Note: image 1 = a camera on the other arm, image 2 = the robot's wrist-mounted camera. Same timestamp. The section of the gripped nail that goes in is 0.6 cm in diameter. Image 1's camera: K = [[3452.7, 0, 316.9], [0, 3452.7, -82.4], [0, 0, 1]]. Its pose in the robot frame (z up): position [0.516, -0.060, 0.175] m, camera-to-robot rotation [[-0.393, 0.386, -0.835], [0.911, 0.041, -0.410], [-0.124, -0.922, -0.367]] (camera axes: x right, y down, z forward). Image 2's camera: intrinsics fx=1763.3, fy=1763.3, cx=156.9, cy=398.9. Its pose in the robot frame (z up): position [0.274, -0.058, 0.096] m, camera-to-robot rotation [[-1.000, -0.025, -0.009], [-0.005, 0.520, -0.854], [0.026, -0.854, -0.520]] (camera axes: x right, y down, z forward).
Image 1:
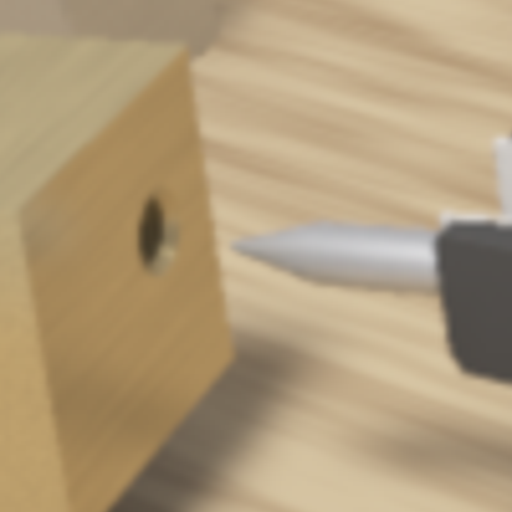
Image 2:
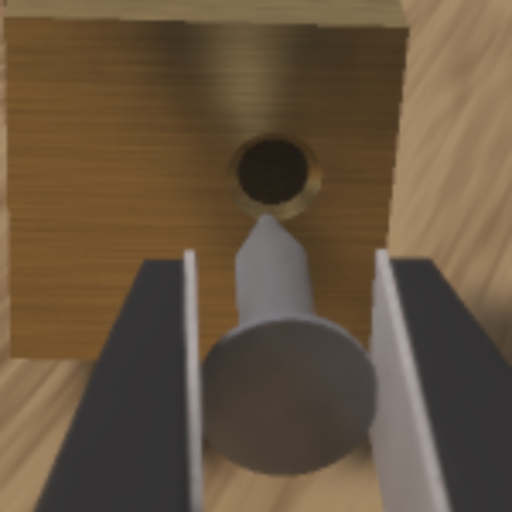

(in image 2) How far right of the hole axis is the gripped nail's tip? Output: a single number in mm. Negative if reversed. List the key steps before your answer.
Tip at (265, 218), hole at (273, 177)
Gap along the axis ≈ 8.1 mm
Pushed straight in, it lands at (261, 179)
Its miss has a component of 12.6 px left
Scale that way ≈ 11.14 px/mm
Offset = 12.6 / 11.14 = 1.1 mm
Final answer: -1.1

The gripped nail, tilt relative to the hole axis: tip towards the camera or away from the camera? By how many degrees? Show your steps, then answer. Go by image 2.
If it were straight, the gripped nail would be seen about 26° from end-on
It's seen about 26° from end-on
Its back end leans 26 - 26 = 0°
Final answer: 0 deg
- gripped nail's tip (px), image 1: (232, 246)
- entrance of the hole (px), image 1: (159, 231)
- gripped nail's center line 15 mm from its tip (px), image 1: (381, 258)
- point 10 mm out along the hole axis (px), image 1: (256, 239)
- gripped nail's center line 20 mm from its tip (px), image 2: (278, 331)
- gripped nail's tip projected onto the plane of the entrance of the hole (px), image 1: (154, 239)
